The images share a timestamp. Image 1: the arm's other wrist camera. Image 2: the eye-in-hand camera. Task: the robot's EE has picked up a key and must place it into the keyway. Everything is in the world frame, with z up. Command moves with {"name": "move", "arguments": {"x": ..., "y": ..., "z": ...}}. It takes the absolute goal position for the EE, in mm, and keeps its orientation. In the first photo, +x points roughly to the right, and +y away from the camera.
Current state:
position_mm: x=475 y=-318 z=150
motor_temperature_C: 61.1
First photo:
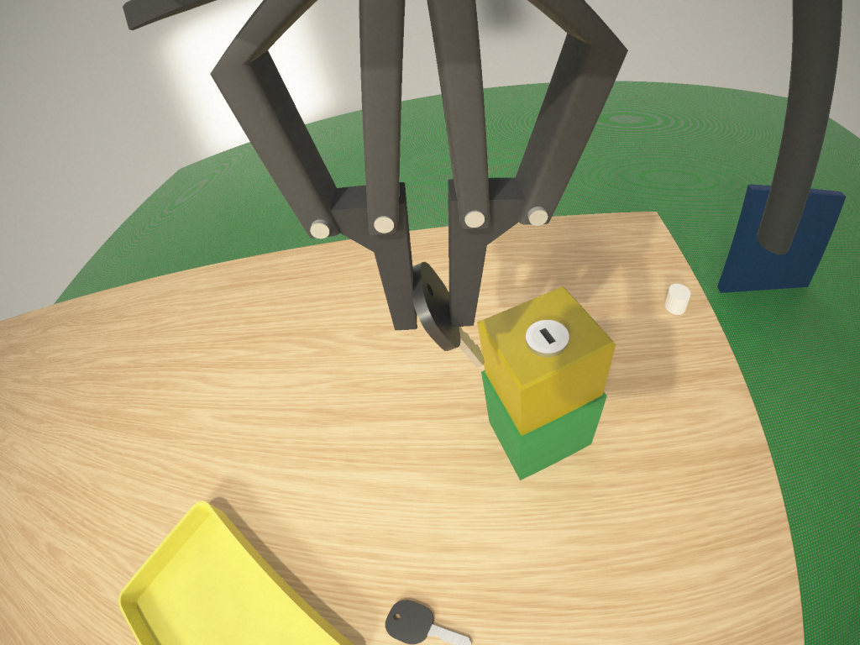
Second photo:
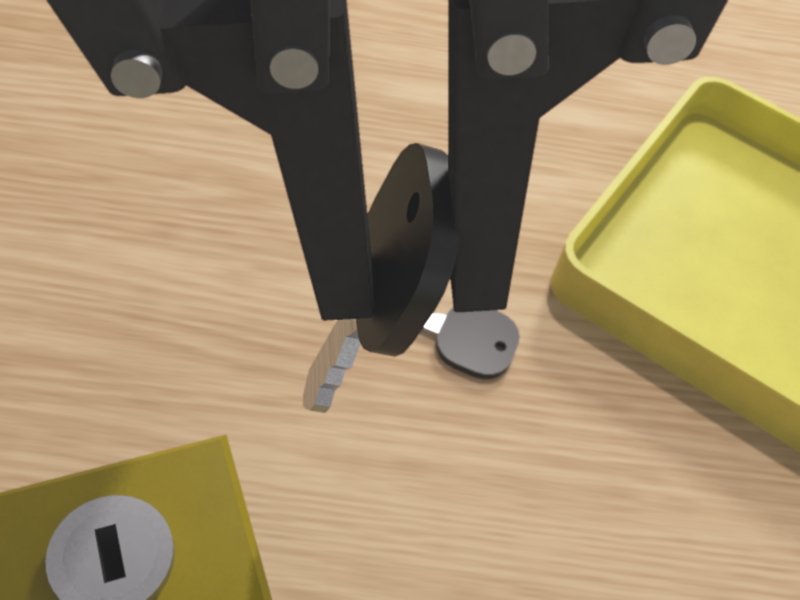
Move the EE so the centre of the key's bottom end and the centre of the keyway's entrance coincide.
{"name": "move", "arguments": {"x": 503, "y": -295, "z": 135}}
